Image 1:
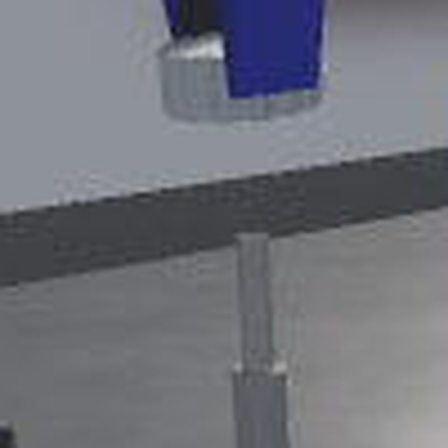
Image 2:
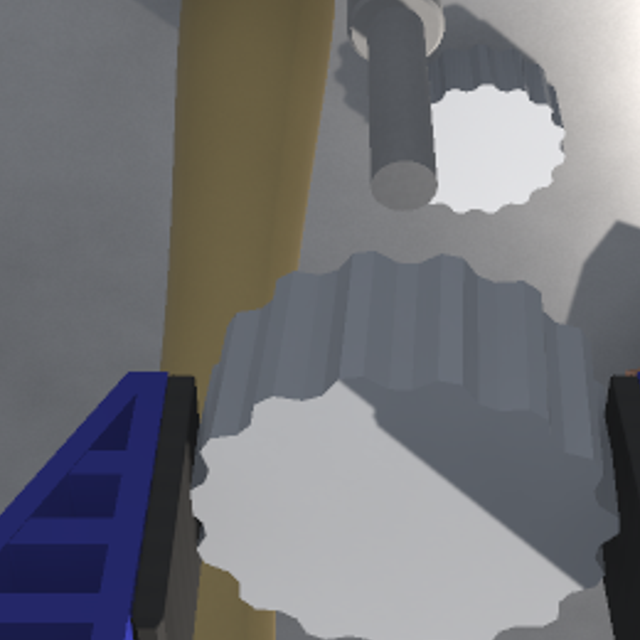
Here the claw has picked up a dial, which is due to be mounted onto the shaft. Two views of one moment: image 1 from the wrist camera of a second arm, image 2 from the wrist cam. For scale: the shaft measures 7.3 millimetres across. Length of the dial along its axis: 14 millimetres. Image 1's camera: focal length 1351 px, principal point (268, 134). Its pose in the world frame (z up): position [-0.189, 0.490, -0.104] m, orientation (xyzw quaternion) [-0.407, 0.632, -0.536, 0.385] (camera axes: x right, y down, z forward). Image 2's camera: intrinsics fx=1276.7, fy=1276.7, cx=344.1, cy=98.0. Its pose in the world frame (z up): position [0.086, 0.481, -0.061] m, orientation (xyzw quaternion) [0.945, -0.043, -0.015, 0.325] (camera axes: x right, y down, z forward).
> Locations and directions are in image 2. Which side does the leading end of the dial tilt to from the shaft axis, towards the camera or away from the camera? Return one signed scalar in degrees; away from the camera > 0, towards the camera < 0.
3
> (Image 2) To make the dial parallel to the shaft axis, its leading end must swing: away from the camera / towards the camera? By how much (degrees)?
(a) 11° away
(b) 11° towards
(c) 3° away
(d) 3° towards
d
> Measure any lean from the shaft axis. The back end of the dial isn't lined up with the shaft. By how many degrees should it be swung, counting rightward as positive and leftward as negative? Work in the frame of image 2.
+4°
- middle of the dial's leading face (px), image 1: (244, 106)
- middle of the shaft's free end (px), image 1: (252, 236)
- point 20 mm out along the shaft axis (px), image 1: (247, 145)
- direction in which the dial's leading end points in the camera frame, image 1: [0.08, 0.97, 0.22]
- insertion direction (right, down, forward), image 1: [0.05, 0.99, 0.13]
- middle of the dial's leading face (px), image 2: (405, 397)
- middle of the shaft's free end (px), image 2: (404, 186)
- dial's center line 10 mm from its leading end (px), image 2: (400, 487)
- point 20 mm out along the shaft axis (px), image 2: (411, 325)
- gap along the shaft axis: 28.8 mm
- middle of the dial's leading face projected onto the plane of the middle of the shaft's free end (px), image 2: (395, 184)
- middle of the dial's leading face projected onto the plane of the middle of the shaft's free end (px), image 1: (251, 236)
